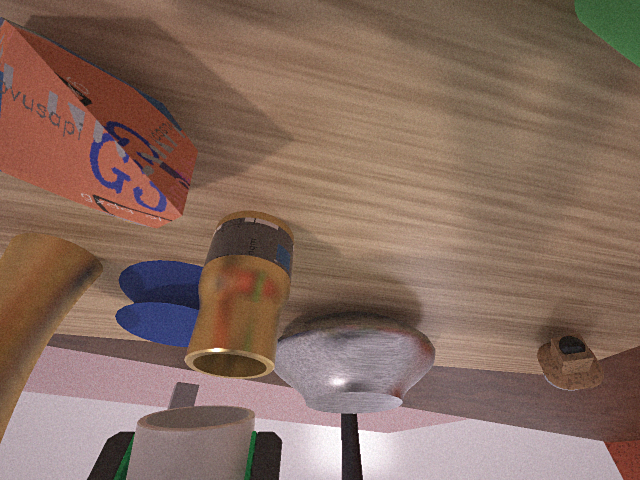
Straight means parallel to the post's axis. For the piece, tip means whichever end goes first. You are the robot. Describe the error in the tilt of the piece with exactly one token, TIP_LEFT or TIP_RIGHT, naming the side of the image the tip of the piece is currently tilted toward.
TIP_LEFT

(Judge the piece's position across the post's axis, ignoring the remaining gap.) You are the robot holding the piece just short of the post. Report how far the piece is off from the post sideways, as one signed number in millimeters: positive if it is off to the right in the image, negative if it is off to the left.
-5.9 mm

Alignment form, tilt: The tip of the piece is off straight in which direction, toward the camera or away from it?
The tip is off straight by 20° toward the camera.

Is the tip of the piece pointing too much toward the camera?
Yes

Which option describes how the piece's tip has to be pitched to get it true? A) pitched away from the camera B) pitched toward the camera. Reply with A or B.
A

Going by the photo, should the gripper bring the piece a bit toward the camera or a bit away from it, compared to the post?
A bit toward the camera, 9.5 mm.
